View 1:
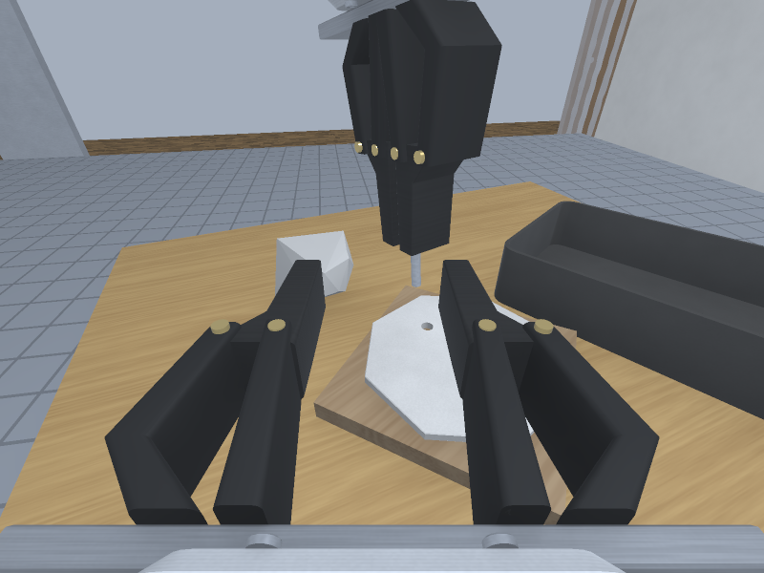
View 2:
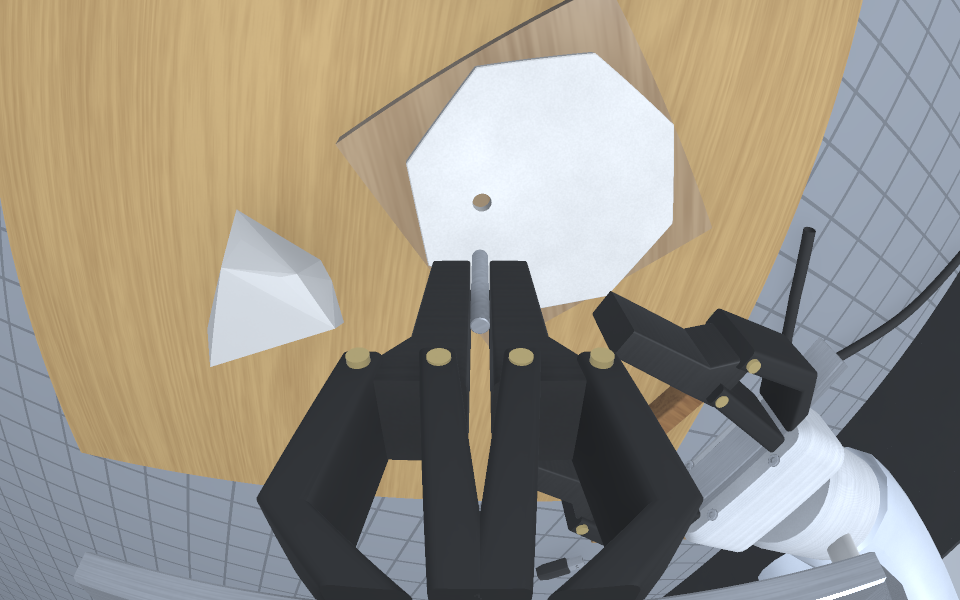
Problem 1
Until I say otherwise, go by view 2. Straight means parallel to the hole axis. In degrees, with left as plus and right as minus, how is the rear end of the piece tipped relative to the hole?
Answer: +6°
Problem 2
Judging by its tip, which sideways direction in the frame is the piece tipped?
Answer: Right
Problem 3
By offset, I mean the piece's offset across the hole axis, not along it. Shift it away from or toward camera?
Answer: Toward
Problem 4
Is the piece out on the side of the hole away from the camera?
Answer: Yes
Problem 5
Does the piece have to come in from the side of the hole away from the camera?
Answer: Yes
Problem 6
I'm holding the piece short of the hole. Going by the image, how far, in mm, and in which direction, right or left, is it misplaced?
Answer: 5.2 mm, left
